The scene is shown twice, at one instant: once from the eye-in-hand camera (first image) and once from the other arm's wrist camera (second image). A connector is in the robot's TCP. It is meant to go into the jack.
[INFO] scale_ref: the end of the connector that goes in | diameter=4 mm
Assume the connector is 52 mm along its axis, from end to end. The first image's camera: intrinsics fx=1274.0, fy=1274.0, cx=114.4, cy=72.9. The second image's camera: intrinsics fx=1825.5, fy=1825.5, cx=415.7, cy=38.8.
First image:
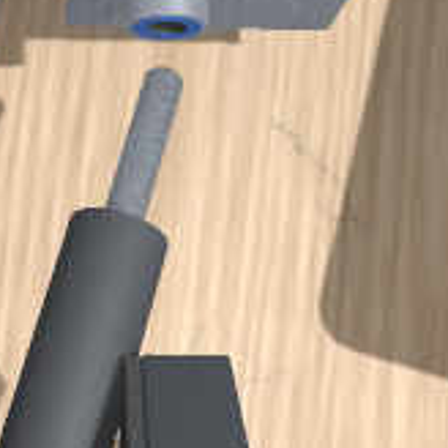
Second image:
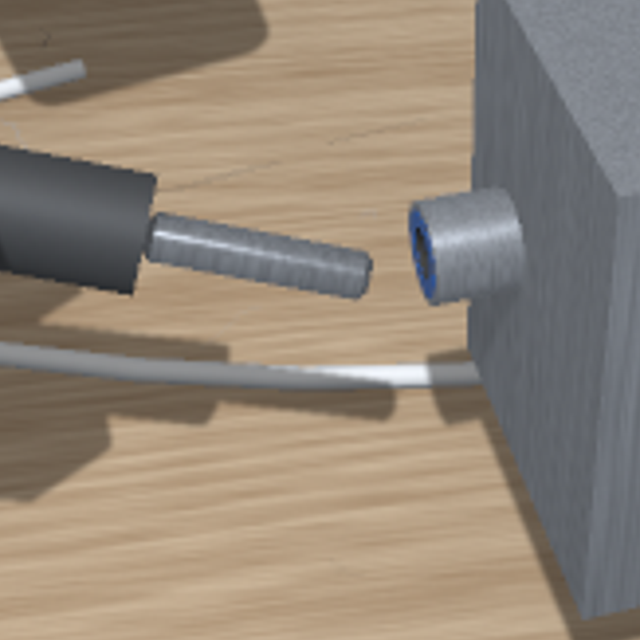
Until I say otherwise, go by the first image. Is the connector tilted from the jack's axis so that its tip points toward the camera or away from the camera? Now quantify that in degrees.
Away, 15 degrees
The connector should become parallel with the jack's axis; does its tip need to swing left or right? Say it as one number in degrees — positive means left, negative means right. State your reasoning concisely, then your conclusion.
Tip at (165, 74)
30 mm back along its center line: (83, 351)
If it were straight, that would be at (168, 378)
The difference has a component of 81.9 px left
At about 10.81 px/mm, that's 81.9 / 10.81 = 7.6 mm
Its rear end leans asin(7.6 / 30) = 15° that way, so its tip points right
Answer: +15
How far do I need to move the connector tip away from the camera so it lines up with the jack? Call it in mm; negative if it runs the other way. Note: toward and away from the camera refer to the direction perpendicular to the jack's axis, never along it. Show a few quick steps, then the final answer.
The first image: tip at (165, 74), jack at (166, 28)
The second image: tip at (368, 277), jack at (422, 253)
Let g be the gap along the axis, d the offset away from the first image's camera, and s the offset to the right in the first image
s ≈ -0.1 mm
In the first image it looks 4.7 mm out along the axis: 0.95 g + 0.31 d = 4.7
In the second image it looks 1.0 mm across the axis (down is positive): 0.79 d + 0.61 s = 1.0
Solving: g = 4.5 mm, d = 1.3 mm
Answer: -1.3
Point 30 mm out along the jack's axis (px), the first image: (169, 328)
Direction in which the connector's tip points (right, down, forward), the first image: [0.27, -0.83, 0.49]
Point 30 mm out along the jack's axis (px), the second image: (45, 323)
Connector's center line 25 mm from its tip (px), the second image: (57, 218)
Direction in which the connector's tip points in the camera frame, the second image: [0.97, 0.20, 0.12]
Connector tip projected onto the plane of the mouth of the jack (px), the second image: (422, 267)
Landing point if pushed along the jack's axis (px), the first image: (165, 32)
